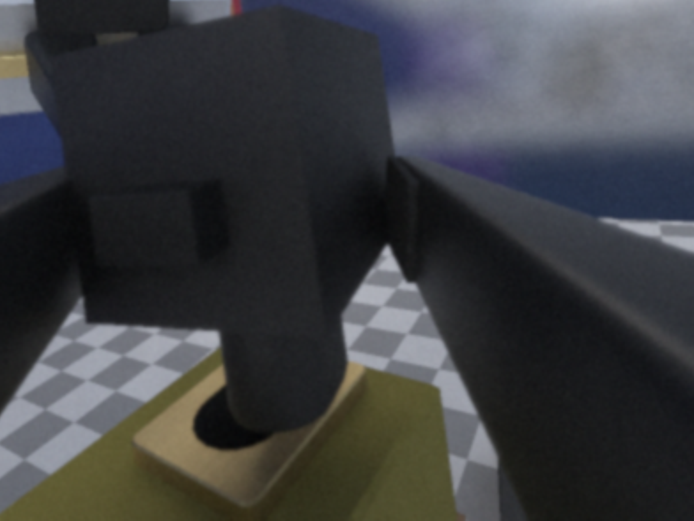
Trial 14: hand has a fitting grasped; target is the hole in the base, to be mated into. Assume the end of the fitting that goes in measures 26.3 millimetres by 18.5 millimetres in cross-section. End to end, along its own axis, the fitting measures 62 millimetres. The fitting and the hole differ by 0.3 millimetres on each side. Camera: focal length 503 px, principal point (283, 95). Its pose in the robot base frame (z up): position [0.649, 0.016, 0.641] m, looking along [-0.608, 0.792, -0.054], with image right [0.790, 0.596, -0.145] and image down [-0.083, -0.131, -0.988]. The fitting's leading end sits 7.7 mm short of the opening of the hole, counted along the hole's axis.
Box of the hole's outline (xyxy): [192, 360, 312, 450]
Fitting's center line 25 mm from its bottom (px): (272, 247)
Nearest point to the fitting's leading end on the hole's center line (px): (249, 362)
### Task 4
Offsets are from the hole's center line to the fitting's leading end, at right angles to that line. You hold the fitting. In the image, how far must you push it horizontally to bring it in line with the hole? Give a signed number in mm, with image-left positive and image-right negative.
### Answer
+7.2 mm
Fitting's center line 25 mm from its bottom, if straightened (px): (271, 251)
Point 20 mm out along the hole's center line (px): (240, 302)
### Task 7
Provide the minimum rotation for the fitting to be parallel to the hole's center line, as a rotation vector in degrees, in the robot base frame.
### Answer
[3, 2, 0]
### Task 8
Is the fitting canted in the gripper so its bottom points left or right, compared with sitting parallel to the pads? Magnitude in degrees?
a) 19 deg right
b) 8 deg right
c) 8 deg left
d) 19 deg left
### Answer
b
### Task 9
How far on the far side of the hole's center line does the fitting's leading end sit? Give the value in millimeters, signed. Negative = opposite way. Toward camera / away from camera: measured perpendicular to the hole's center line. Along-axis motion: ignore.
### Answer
-10.2
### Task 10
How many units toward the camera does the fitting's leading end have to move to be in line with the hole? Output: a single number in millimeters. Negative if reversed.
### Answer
-10.2
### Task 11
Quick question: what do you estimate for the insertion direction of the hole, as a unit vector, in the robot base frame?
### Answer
[0.00, 0.00, -1.00]
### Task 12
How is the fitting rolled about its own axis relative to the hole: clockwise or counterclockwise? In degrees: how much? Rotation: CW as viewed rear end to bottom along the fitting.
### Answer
Counterclockwise, 14 deg
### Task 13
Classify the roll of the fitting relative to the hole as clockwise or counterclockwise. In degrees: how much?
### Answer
Counterclockwise, 14 deg
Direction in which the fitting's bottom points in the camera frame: [0.14, 0.99, -0.01]
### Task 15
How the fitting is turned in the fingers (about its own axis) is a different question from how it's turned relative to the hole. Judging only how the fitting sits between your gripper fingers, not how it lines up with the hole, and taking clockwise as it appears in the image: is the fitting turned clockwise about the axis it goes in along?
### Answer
Yes
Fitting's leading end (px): (291, 386)
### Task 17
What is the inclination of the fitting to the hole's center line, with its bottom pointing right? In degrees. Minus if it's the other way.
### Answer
-1
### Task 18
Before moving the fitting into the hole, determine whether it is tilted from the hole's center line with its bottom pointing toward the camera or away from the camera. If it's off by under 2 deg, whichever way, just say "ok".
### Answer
Toward
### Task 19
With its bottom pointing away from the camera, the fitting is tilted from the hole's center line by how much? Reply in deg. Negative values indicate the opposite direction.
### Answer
-4
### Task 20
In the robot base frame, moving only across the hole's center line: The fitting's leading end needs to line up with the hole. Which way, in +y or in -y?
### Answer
+y
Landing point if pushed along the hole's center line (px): (298, 427)
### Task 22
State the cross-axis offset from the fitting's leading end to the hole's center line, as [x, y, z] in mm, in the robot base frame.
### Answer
[-12.3, 2.4, 0.0]
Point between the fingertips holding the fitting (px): (257, 196)
